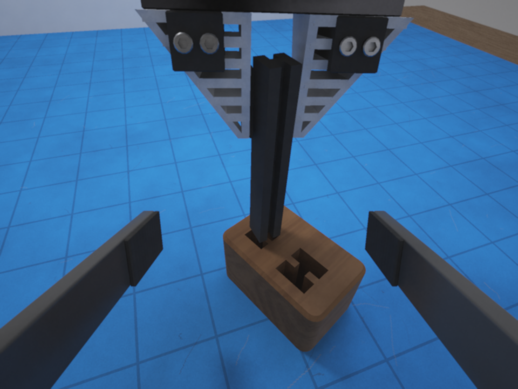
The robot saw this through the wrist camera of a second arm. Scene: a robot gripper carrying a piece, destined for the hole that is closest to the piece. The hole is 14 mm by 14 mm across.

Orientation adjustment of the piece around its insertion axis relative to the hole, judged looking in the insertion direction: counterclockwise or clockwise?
counterclockwise
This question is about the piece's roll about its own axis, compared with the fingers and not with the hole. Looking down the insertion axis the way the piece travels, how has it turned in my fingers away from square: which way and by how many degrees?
Counterclockwise, 22 degrees
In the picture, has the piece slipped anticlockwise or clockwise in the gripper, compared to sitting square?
anticlockwise
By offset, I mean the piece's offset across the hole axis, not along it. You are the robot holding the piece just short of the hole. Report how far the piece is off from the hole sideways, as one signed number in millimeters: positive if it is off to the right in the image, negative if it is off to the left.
+2 mm
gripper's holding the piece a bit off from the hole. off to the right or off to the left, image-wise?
to the right
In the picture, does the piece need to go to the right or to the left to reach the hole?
It needs to go to the left.
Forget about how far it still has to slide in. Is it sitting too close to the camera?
No
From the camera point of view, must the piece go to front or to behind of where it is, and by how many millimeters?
To front, 1 mm
